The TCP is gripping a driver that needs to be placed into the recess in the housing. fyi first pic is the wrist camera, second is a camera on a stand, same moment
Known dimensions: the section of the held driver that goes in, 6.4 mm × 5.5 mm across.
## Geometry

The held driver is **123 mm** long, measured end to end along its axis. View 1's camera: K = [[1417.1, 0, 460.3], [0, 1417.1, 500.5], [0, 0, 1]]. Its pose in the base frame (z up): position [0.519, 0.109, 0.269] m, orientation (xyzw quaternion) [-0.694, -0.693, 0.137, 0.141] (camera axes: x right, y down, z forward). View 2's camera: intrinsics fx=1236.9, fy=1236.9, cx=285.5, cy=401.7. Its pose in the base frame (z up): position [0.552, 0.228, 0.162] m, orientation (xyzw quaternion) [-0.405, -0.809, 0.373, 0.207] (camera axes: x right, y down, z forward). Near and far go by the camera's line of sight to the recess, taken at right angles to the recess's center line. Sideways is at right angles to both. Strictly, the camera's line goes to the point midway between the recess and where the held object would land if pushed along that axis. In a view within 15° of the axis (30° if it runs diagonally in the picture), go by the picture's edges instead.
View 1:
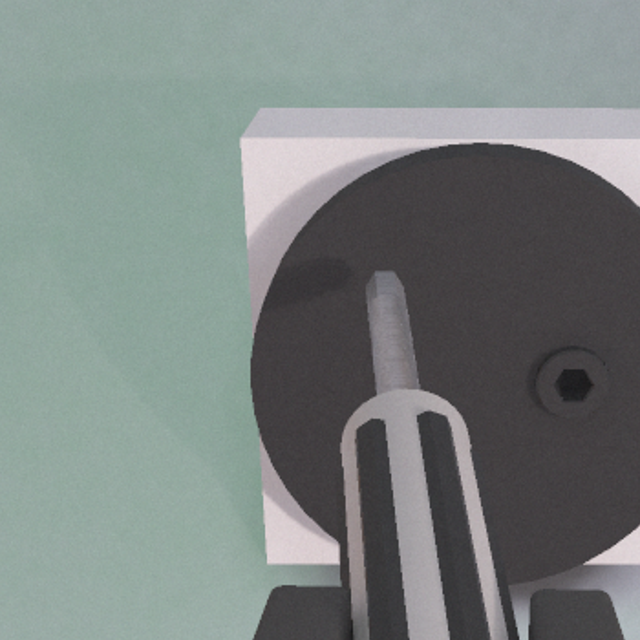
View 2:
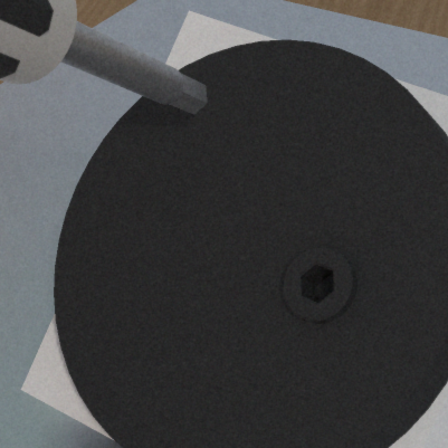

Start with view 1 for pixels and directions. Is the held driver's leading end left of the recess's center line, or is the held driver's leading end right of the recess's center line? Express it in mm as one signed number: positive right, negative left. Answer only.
-31.7

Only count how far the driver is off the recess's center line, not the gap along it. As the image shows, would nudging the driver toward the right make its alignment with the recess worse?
No

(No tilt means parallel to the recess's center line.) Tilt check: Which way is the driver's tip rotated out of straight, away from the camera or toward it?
The tip is rotated 8° toward the camera.

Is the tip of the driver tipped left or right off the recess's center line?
left

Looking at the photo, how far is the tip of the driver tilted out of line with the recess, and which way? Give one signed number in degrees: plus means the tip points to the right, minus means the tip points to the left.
-5°

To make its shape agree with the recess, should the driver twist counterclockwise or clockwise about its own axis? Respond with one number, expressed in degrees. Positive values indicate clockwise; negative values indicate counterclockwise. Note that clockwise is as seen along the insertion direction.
-1

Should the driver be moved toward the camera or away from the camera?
away from the camera

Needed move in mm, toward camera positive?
-23.4 mm
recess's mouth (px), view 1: (573, 385)
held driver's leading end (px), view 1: (384, 286)
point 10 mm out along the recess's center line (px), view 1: (577, 406)
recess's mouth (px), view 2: (316, 283)
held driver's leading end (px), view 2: (193, 97)
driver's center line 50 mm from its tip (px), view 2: (31, 24)
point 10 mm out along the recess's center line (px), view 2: (292, 269)
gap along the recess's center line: 9.0 mm
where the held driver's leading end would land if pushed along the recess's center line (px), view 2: (217, 115)
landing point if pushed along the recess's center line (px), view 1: (386, 270)

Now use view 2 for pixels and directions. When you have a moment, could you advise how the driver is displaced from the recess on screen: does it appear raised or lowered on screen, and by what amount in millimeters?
Raised, 15.1 mm

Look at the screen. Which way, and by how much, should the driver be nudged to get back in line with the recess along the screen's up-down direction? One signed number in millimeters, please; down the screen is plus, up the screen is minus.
+15.1 mm
